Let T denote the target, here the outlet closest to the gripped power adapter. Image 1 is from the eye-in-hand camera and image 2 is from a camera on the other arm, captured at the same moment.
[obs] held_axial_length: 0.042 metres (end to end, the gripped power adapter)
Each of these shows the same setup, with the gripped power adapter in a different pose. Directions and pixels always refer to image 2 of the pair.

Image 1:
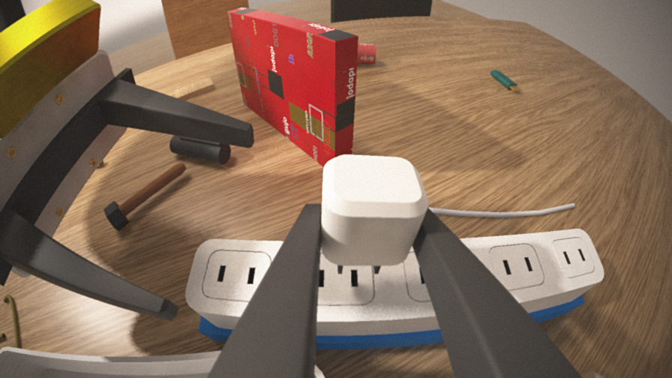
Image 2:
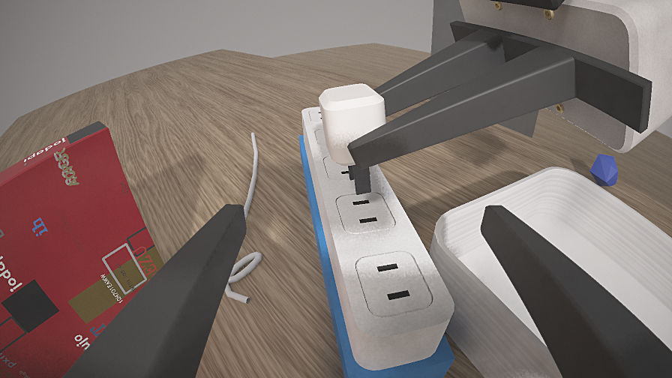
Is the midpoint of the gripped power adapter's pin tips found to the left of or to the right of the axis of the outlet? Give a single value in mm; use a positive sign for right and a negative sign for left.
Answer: -2.3
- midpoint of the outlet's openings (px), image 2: (364, 211)

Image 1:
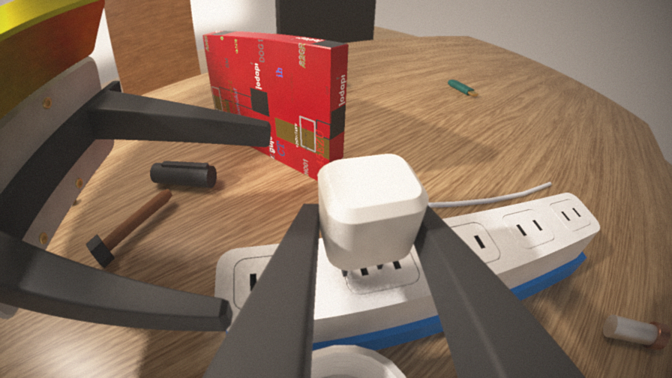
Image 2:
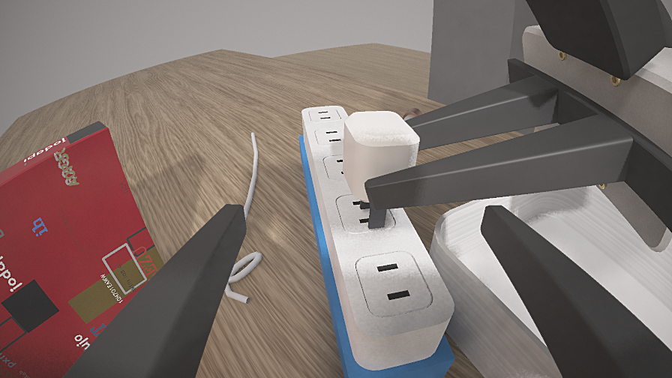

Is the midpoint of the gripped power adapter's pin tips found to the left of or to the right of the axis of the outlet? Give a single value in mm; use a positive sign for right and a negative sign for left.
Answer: +3.0
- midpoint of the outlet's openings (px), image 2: (364, 211)

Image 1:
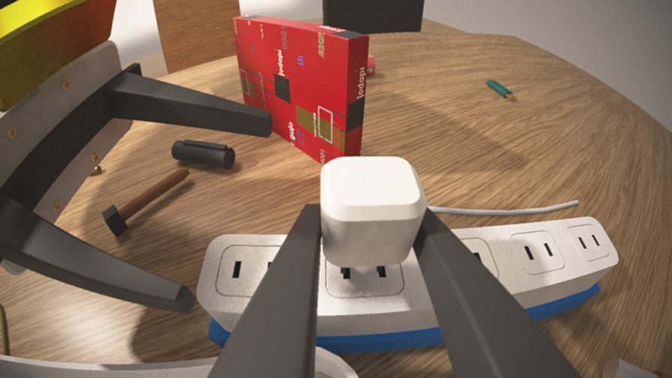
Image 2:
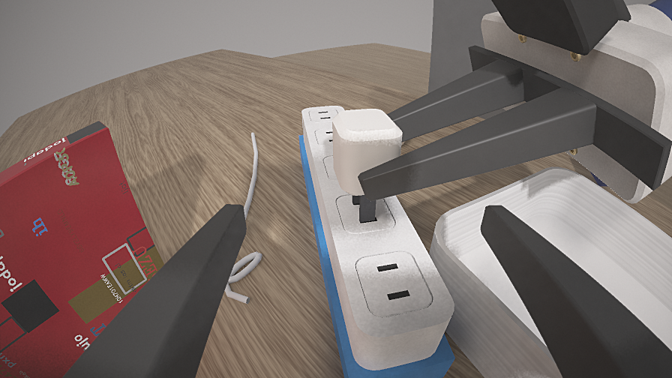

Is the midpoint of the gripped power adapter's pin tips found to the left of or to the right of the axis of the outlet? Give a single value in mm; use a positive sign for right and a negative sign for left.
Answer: -0.6
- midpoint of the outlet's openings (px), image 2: (364, 211)

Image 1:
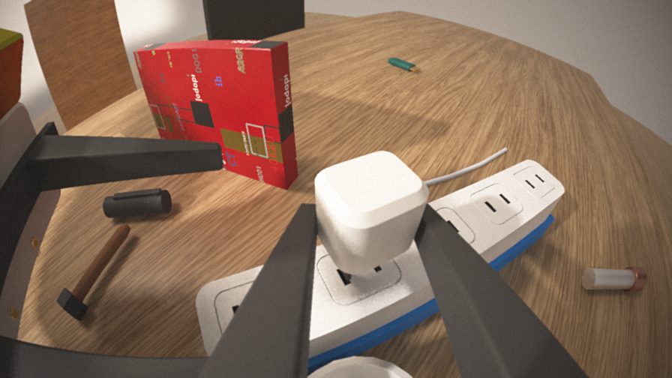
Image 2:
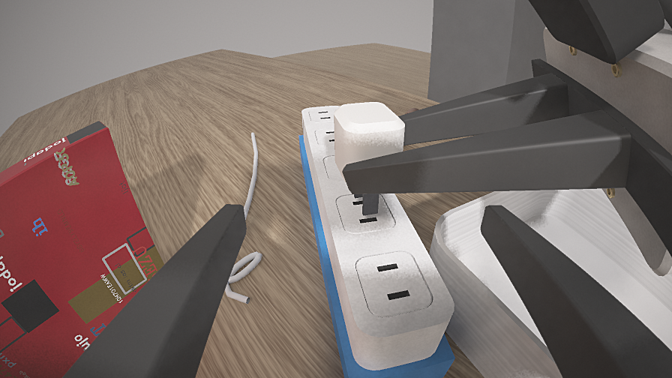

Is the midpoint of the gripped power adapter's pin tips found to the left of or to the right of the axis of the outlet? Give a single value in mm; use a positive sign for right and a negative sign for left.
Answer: +0.3
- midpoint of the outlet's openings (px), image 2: (364, 211)

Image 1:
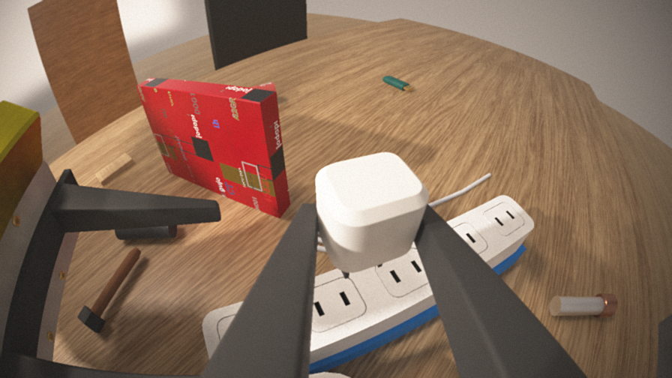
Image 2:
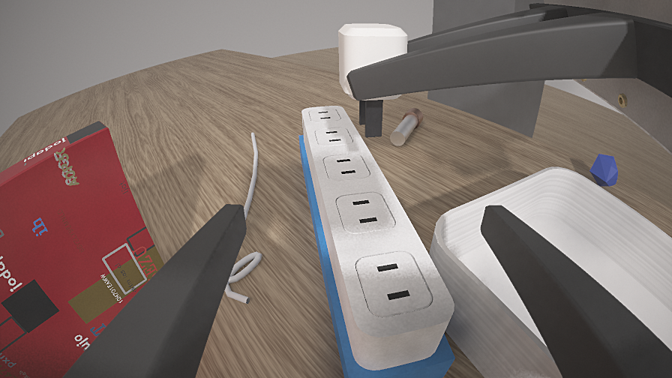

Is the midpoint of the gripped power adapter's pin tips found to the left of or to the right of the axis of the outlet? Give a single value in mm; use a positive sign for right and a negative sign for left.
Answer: +1.1
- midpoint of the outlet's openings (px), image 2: (364, 211)
